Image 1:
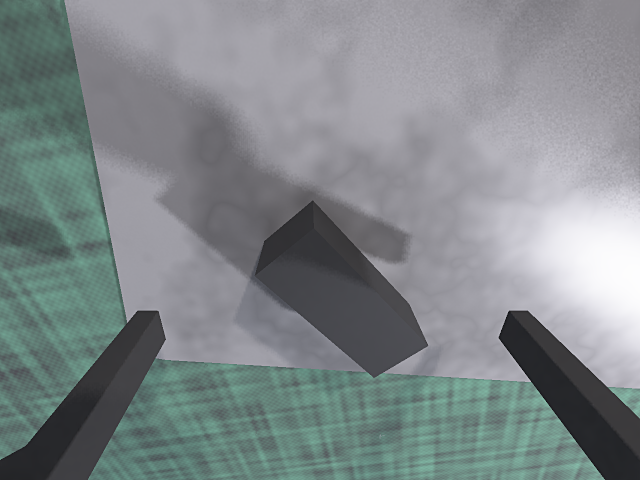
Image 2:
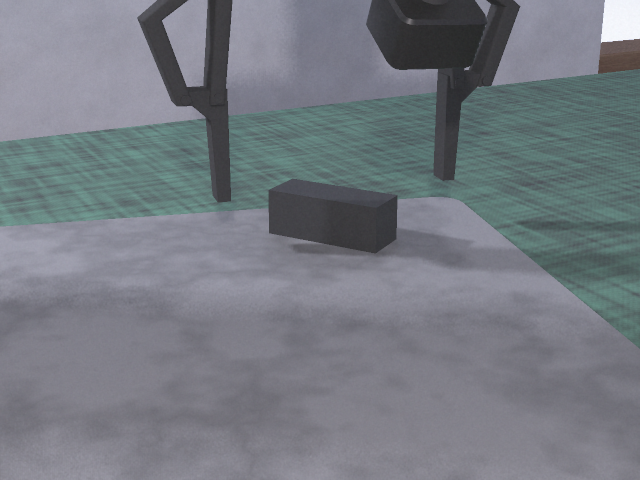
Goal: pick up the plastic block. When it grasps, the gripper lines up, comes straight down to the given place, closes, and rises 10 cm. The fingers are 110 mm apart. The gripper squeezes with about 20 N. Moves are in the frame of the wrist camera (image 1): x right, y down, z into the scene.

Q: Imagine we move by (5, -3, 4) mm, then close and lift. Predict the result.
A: It's held firmly, and lifts cleanly.

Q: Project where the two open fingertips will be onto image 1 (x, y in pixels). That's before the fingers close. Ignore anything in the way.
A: (184, 312) and (512, 312)

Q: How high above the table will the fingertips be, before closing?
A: 20 mm

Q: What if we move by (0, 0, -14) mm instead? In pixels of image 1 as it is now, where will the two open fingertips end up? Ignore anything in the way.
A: (135, 340) and (532, 338)

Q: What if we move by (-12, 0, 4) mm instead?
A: (132, 322) and (463, 322)

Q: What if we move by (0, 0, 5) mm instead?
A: (170, 321) and (494, 320)

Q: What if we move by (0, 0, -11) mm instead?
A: (142, 338) and (525, 336)
